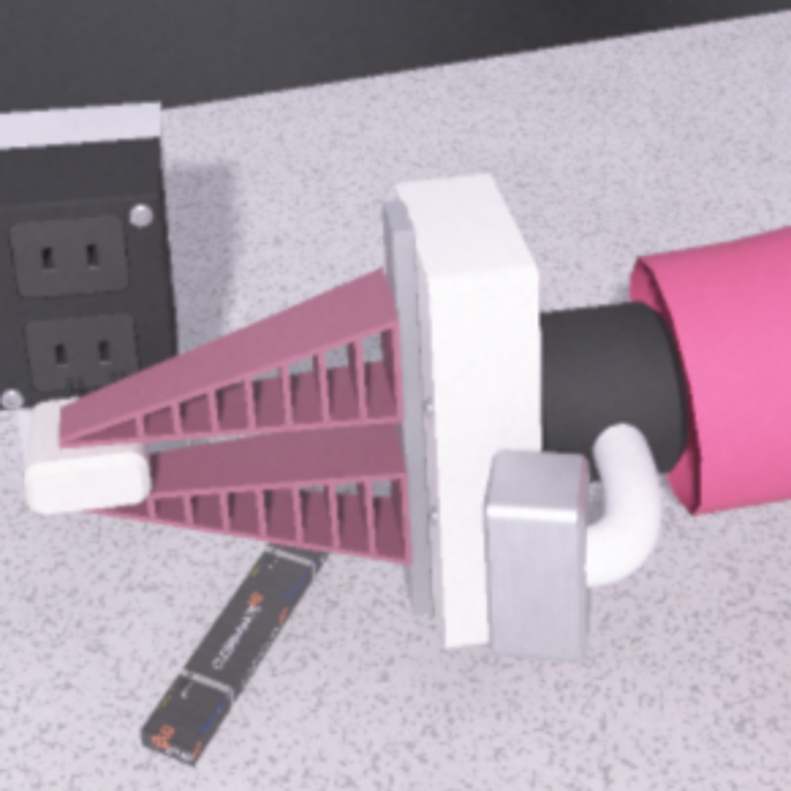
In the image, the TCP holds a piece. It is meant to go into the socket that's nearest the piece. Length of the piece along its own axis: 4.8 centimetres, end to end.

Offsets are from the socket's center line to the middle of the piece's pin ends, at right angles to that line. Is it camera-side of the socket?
No.
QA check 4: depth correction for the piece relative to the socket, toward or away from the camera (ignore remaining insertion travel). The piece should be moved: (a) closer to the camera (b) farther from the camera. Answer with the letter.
a
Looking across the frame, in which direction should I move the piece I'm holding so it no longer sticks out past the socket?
To the left.
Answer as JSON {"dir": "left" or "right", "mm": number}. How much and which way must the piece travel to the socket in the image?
{"dir": "left", "mm": 3.4}
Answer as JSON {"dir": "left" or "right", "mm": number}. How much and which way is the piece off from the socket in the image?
{"dir": "right", "mm": 3.4}
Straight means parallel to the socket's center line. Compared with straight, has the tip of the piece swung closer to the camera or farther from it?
farther
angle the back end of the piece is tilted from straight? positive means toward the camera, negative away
+5°
